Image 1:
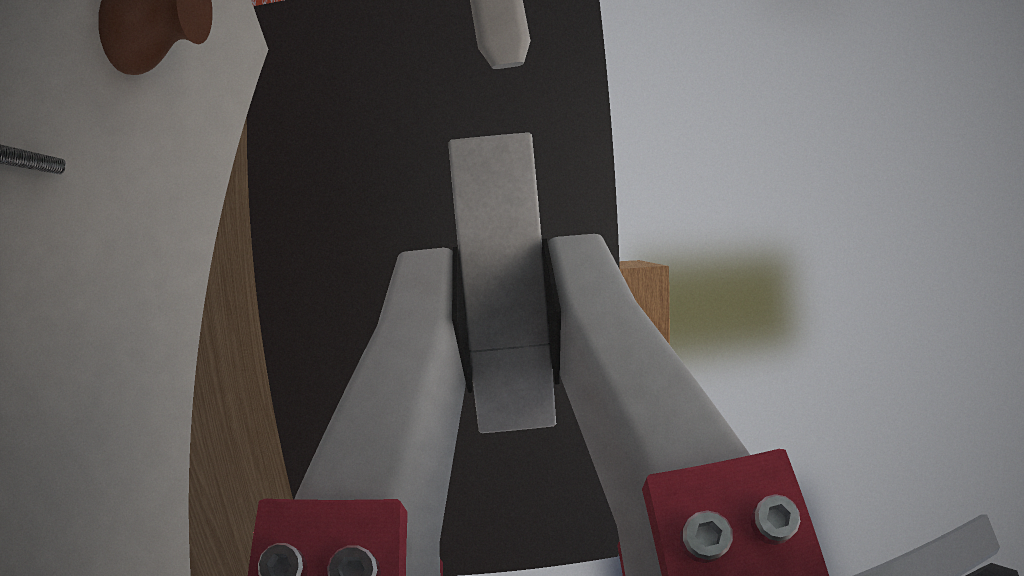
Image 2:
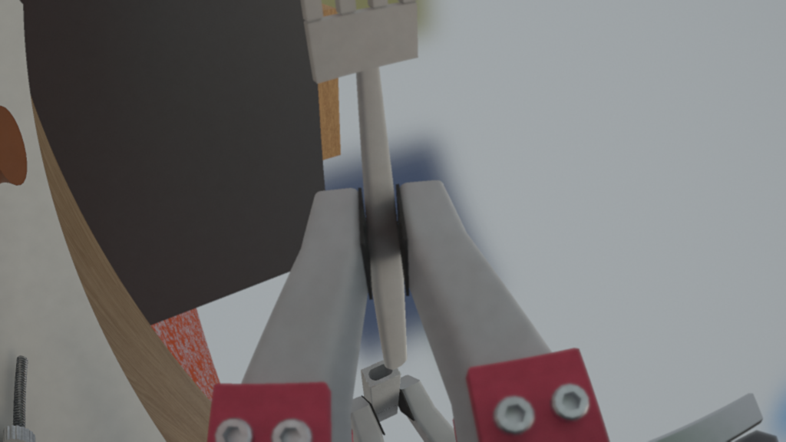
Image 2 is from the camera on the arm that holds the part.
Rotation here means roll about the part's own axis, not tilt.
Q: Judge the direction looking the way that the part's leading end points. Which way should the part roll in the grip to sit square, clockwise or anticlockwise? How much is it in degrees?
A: 24 degrees clockwise
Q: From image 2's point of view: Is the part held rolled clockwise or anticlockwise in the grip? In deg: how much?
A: 24 degrees anticlockwise
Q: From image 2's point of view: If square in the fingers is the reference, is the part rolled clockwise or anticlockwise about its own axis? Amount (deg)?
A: 24 degrees anticlockwise
